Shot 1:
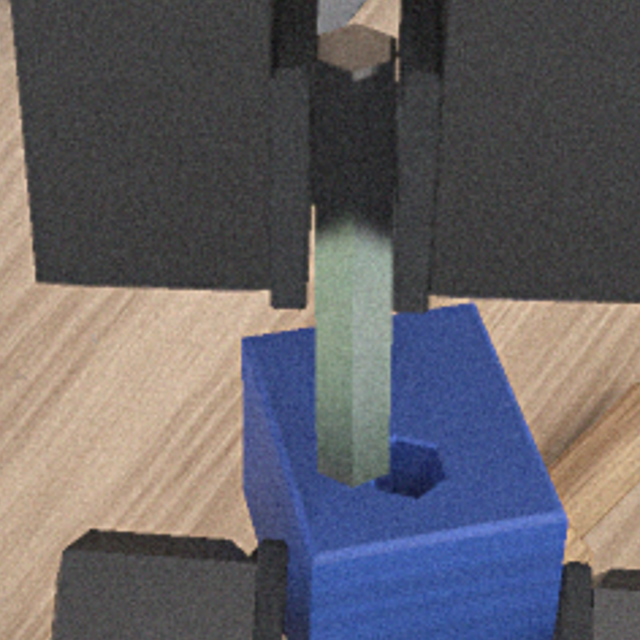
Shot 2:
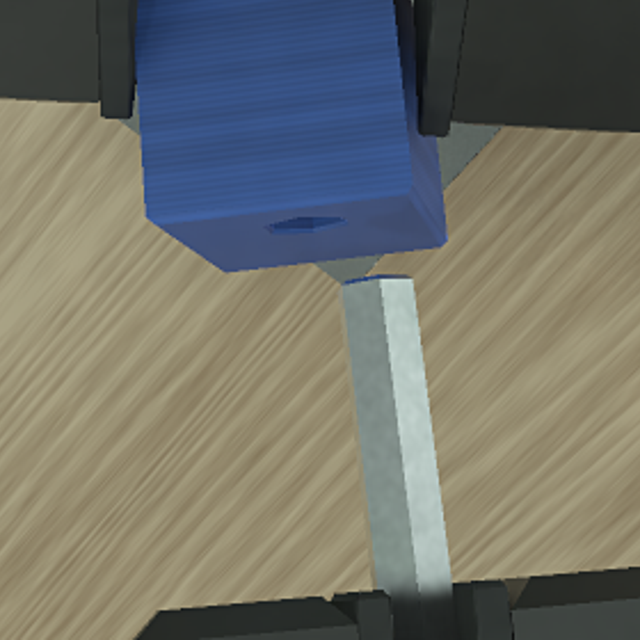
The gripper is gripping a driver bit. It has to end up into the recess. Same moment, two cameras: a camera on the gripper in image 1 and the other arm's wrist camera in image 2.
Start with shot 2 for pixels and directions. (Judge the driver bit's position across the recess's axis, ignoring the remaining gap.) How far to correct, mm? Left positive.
4.4 mm

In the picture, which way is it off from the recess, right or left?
right

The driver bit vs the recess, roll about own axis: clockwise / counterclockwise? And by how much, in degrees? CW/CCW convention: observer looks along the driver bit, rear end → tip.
Clockwise, 15 deg

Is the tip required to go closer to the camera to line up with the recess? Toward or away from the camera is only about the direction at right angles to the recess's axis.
No

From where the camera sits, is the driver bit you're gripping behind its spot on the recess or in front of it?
In front

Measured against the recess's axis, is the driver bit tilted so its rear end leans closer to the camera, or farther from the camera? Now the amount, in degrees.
0 deg

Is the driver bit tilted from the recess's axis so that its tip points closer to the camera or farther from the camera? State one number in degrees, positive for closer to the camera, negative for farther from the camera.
0
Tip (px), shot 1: (353, 460)
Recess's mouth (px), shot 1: (406, 466)
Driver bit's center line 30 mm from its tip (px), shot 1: (354, 119)
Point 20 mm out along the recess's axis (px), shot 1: (418, 258)
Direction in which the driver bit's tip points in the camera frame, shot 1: [-0.02, 0.75, 0.66]
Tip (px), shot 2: (374, 280)
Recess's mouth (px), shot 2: (306, 225)
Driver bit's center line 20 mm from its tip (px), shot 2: (410, 579)
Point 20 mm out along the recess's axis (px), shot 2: (331, 510)
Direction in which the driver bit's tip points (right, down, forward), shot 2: [-0.11, -0.95, 0.30]
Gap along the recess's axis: 5.0 mm
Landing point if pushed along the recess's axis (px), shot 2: (366, 209)
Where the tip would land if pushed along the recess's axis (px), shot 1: (351, 510)

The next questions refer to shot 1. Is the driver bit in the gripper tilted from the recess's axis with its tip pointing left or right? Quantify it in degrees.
Right, 1 deg

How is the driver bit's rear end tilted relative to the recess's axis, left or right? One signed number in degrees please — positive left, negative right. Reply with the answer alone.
1
